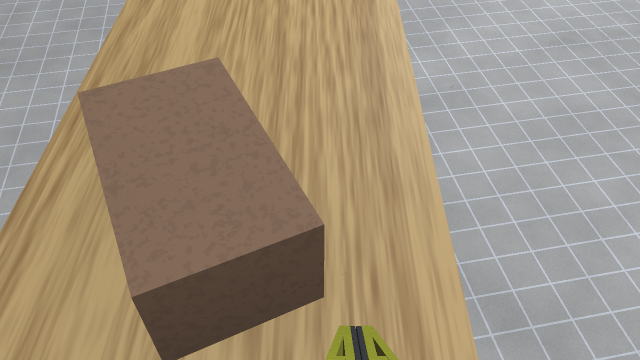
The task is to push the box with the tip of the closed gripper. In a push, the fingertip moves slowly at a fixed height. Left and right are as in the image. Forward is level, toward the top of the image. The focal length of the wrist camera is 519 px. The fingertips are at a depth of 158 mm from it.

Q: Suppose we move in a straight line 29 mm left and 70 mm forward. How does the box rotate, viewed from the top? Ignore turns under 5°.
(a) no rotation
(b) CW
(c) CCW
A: c

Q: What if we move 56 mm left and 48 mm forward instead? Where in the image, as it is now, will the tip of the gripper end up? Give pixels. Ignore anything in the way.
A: [197, 225]

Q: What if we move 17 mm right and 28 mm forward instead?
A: [402, 270]

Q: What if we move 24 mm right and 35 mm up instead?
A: [457, 282]

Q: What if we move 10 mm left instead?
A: [322, 347]

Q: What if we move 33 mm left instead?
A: [248, 347]

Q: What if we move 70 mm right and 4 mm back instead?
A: [590, 359]
